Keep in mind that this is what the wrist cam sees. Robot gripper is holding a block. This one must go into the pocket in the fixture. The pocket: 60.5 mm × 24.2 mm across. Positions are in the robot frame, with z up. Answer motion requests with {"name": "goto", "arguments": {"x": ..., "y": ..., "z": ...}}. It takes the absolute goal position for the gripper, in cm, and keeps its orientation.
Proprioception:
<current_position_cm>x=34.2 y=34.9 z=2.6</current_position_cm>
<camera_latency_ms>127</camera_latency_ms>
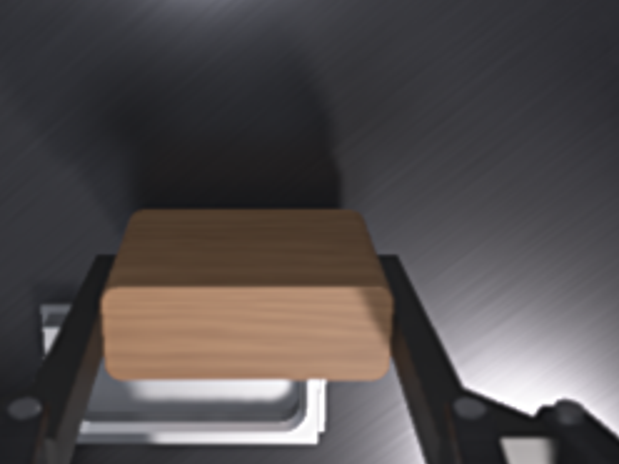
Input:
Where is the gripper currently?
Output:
x=34.2 y=34.9 z=2.6
